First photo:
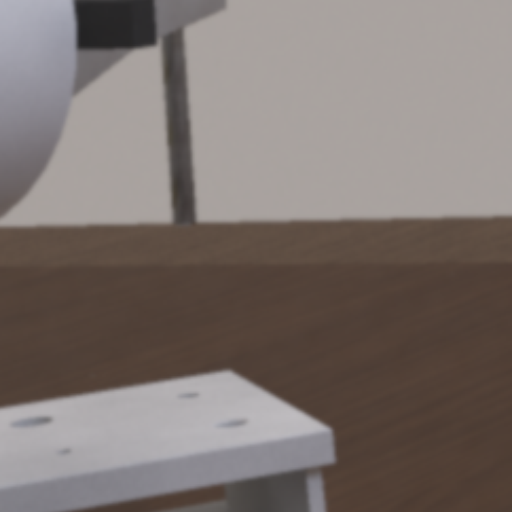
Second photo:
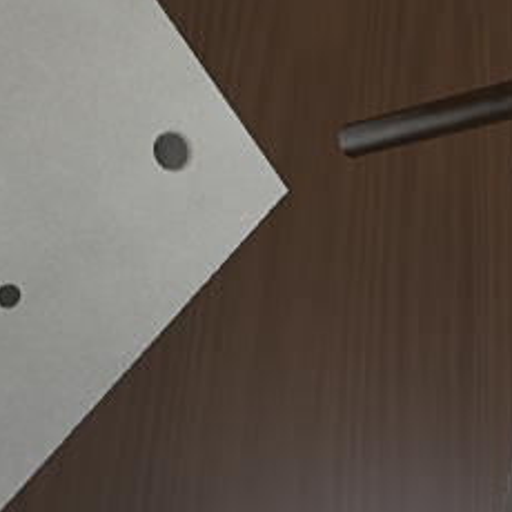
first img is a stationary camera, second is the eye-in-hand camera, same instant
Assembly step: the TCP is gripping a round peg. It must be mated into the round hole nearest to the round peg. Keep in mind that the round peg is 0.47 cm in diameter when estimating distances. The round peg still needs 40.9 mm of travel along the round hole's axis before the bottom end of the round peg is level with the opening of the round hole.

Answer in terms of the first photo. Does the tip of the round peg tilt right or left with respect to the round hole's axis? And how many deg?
left, 2°
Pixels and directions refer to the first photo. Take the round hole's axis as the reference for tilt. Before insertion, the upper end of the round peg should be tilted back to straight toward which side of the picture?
Left
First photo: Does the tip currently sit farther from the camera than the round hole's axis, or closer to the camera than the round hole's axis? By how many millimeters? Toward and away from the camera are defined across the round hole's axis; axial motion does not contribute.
closer, 6 mm
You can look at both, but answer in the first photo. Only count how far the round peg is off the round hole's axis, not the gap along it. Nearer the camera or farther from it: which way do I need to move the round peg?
Farther from it.
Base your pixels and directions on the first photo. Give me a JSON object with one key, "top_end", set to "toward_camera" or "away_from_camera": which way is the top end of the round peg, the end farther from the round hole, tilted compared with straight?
{"top_end": "toward_camera"}
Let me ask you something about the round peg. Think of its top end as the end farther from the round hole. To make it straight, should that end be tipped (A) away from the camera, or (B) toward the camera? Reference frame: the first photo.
A
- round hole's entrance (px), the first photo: (229, 423)
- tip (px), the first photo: (185, 223)
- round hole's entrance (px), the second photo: (173, 150)
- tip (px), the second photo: (348, 141)
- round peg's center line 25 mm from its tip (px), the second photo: (505, 101)
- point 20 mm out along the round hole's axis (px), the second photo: (253, 123)
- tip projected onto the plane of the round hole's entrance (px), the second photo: (165, 194)
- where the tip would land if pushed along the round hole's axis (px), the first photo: (207, 432)
